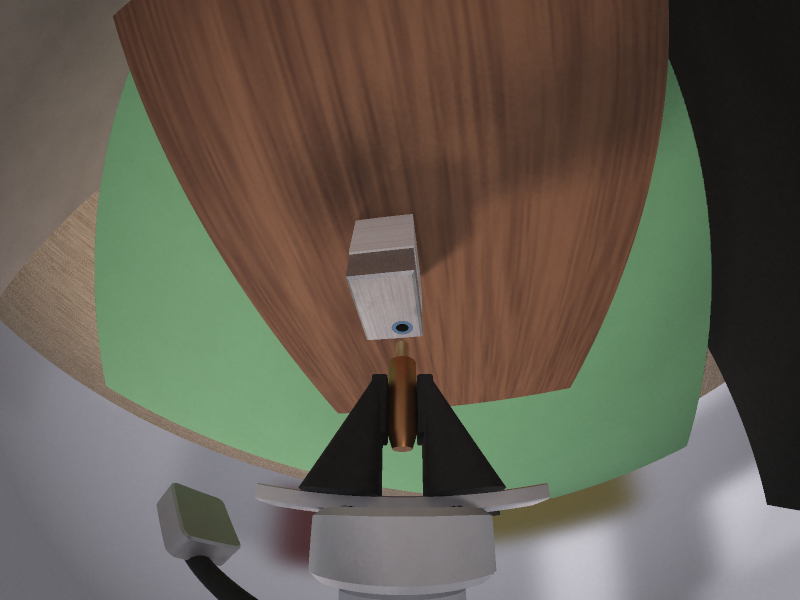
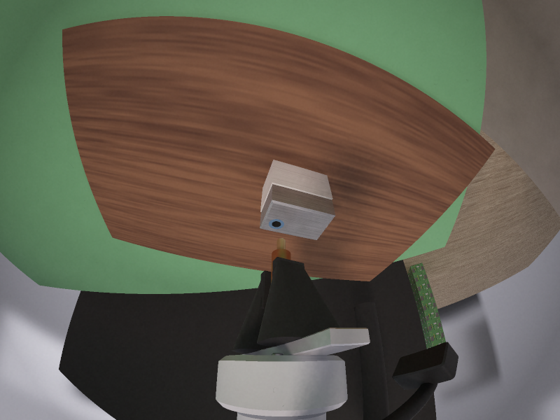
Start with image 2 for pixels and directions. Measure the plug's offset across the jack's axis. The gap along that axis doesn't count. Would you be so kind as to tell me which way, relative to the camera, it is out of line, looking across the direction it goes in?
Away from the camera
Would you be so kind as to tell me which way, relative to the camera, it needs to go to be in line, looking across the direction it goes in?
Toward the camera
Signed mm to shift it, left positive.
3.3 mm
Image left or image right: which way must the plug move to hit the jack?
Image left
